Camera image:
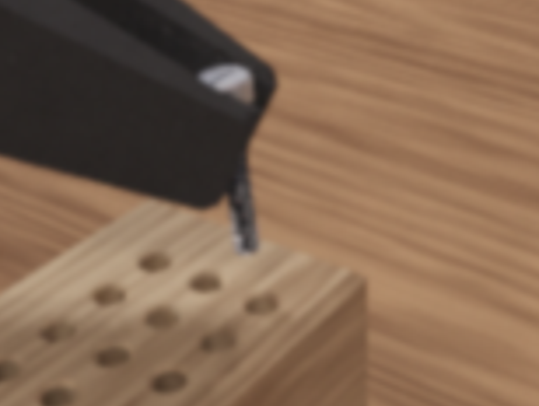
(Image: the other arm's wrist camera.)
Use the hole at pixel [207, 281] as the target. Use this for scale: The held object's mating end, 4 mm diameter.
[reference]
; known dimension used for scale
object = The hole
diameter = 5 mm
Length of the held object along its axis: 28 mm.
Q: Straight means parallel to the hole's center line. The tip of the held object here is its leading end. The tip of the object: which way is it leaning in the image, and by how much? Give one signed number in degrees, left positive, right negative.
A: -3°
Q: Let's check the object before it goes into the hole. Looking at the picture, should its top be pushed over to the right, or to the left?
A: Right
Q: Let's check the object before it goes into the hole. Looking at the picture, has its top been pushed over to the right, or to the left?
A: Left
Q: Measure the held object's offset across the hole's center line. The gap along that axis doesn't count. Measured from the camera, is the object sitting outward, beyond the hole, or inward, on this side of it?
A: Inward
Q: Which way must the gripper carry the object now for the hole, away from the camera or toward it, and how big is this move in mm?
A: Away from the camera, 3.4 mm.
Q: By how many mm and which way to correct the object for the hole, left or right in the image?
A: 6.5 mm left
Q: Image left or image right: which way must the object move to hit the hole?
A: Image left
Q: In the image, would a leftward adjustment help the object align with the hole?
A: Yes
